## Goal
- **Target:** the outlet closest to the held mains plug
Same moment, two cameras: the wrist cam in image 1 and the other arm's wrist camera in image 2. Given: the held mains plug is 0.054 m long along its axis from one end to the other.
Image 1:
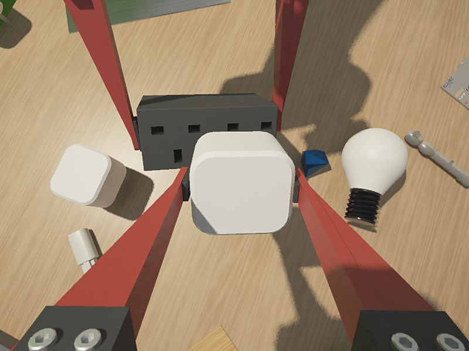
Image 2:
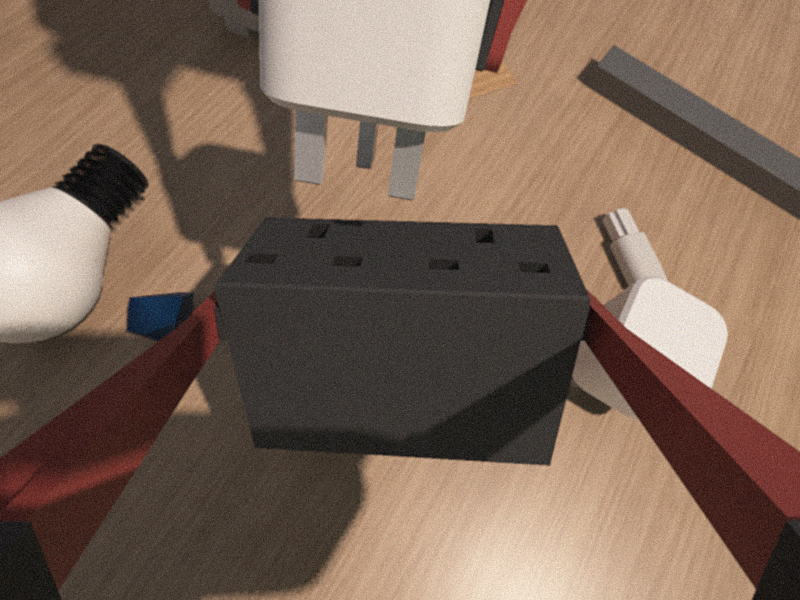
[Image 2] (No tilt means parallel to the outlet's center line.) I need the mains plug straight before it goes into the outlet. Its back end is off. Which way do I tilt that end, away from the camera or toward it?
Away from the camera.
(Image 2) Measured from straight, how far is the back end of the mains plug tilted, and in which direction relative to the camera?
3°, toward the camera
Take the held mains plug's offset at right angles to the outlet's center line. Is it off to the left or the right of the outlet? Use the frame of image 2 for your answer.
right
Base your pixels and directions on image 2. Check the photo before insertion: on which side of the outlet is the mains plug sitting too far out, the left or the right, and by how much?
The right, 14.0 mm
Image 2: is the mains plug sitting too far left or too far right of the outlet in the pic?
too far right
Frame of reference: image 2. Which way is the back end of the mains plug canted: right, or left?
It's canted right.
